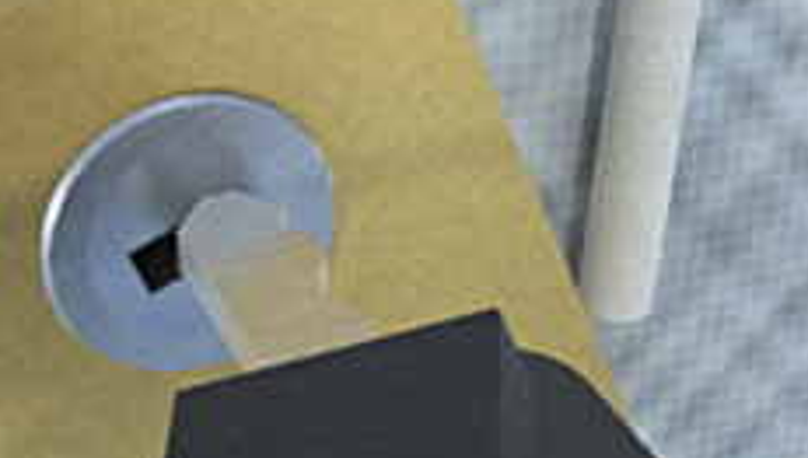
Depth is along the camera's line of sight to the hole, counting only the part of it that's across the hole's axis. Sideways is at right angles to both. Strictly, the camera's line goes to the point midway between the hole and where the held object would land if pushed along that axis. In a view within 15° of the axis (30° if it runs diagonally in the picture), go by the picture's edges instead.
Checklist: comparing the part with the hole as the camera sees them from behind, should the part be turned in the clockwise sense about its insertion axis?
No
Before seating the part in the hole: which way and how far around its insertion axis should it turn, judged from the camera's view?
counterclockwise 21°
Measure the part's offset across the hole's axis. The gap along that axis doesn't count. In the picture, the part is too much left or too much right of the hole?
Too much right
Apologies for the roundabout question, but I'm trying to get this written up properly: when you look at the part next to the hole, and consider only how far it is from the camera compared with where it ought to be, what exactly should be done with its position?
Move it farther from the camera
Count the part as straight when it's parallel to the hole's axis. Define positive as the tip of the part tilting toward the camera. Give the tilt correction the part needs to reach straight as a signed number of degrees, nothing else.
-3
